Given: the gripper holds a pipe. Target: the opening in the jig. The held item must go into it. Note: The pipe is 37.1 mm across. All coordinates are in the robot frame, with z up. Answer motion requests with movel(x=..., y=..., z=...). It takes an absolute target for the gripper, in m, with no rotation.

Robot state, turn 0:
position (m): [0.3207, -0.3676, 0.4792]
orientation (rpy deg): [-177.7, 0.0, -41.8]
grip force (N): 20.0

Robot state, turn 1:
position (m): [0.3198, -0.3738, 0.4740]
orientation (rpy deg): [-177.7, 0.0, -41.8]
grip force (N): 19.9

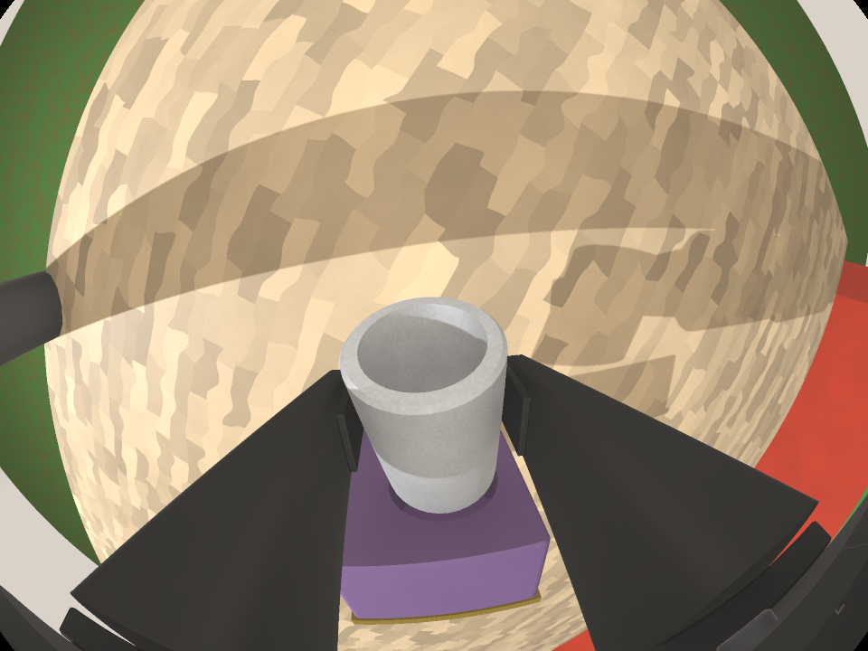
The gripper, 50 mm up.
movel(x=0.3198, y=-0.3738, z=0.5240)
